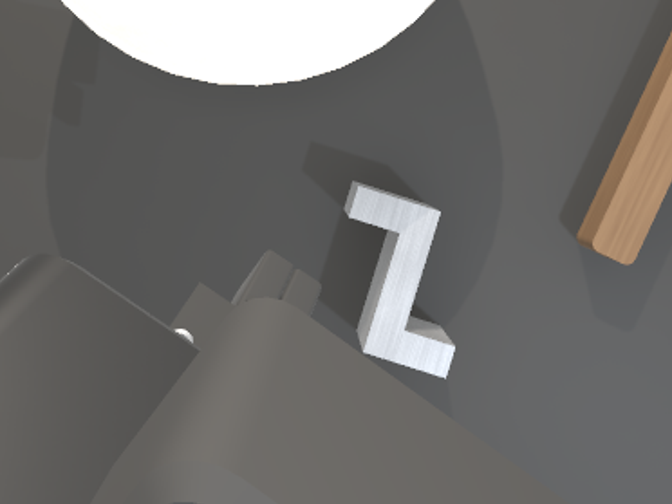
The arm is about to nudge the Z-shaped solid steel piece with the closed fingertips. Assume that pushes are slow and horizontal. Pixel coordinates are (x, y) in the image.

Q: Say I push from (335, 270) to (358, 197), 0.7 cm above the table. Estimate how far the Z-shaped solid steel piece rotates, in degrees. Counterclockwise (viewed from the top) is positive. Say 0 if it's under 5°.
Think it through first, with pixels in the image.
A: In the image, it goes mostly up.
The center of mass is at (396, 274). Projected to the push's height, it's at (393, 270).
The push's line passes left of the center of mass.
Pushing up, left of the center of mass, turns it clockwise.
Answer: -17
